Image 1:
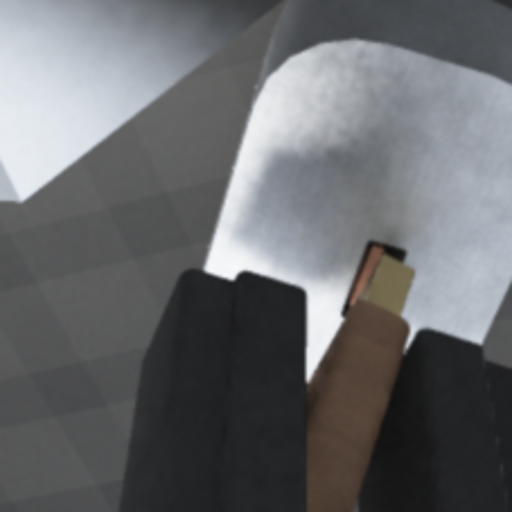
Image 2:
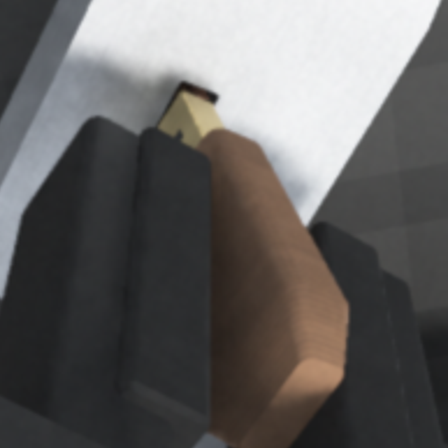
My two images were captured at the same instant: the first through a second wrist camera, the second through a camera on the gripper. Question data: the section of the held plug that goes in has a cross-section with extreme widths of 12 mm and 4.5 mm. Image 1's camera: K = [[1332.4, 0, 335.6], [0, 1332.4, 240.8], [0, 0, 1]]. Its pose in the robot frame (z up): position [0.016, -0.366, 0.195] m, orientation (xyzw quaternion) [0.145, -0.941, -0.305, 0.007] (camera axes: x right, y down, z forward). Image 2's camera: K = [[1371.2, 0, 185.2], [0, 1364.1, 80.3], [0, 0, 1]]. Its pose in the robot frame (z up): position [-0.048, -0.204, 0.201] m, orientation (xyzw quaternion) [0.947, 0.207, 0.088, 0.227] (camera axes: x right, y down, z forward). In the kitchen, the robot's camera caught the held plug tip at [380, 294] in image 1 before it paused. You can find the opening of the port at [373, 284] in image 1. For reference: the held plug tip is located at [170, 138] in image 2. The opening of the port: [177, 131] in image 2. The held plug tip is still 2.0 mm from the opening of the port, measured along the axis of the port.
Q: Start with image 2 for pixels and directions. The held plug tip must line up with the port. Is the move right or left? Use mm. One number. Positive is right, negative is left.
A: 1
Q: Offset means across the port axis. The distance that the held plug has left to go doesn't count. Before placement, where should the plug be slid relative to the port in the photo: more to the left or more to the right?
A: It should be slid more to the right.
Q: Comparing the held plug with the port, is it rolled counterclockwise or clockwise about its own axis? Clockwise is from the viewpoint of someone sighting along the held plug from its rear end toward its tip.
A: Clockwise
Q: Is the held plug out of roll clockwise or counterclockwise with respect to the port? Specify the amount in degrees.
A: 6 degrees clockwise
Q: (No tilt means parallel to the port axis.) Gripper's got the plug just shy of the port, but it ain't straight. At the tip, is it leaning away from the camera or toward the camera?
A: Toward
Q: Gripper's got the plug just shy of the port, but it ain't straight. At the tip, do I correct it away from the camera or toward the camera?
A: Away
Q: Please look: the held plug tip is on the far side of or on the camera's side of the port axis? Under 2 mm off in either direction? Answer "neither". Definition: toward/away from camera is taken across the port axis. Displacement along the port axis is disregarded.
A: neither
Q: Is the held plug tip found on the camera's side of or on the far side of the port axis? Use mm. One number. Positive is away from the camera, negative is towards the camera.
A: 0
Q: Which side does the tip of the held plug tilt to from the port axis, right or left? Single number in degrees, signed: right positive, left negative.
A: -9
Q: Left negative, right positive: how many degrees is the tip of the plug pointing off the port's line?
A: -9°
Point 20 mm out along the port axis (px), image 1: [363, 394]
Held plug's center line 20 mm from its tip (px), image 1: [340, 404]
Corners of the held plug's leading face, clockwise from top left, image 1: [383, 252], [417, 269], [377, 335], [344, 319]
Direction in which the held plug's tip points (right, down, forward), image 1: [0.24, -0.56, 0.79]
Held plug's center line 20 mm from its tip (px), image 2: [215, 240]
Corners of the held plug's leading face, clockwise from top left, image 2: [181, 89], [214, 103], [159, 186], [126, 172]
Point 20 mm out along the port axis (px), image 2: [190, 229]
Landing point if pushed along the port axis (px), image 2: [168, 129]
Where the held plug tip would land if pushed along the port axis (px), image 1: [380, 284]
